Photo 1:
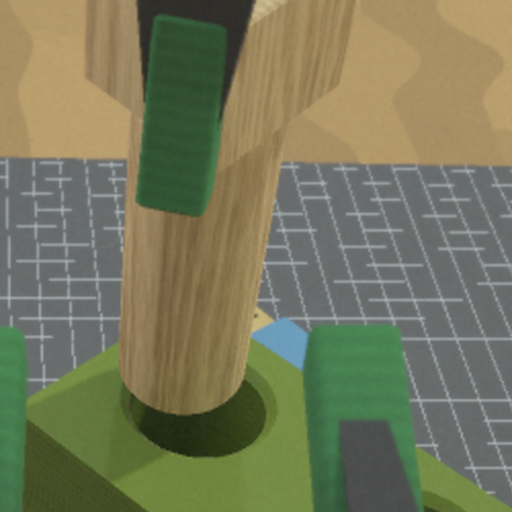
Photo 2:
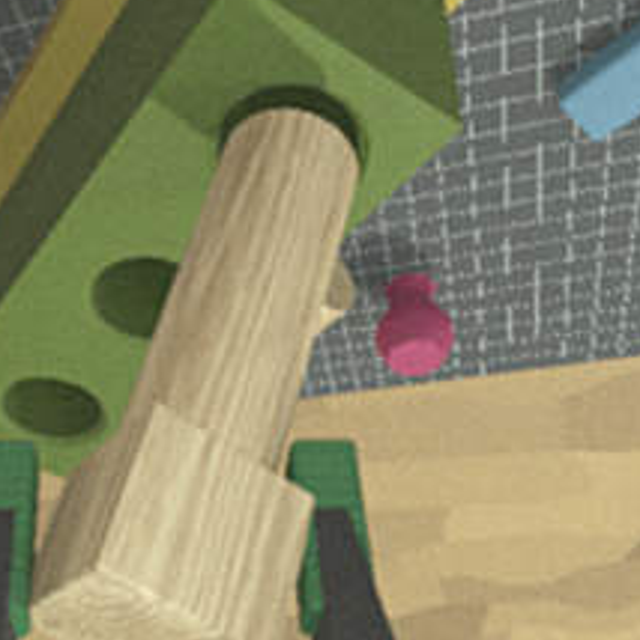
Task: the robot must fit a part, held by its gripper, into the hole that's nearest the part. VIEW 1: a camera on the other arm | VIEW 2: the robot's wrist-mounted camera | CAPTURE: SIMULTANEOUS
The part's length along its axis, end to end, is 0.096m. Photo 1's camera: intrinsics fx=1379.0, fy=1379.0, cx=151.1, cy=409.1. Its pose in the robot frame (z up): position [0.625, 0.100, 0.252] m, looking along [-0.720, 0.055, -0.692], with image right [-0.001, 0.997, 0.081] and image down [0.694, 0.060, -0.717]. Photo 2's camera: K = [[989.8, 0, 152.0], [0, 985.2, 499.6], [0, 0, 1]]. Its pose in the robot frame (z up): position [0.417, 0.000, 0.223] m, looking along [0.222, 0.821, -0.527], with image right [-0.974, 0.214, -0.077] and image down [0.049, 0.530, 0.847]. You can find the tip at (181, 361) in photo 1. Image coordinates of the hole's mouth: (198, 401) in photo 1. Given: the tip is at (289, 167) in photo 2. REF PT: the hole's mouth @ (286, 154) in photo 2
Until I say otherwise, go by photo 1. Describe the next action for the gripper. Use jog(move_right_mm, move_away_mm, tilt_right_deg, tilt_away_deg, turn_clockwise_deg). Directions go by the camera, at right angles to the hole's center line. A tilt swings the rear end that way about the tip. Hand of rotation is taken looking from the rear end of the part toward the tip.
jog(4.3, -0.5, 1, 12, 0)
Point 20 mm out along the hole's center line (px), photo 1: (210, 323)
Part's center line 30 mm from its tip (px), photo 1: (193, 259)
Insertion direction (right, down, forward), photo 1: [-0.08, 0.72, 0.69]
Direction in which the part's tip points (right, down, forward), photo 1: [-0.05, 0.56, 0.83]
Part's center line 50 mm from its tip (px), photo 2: (221, 377)
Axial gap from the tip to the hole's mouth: 0.91 cm
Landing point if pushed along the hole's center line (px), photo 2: (289, 135)
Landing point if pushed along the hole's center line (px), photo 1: (177, 396)
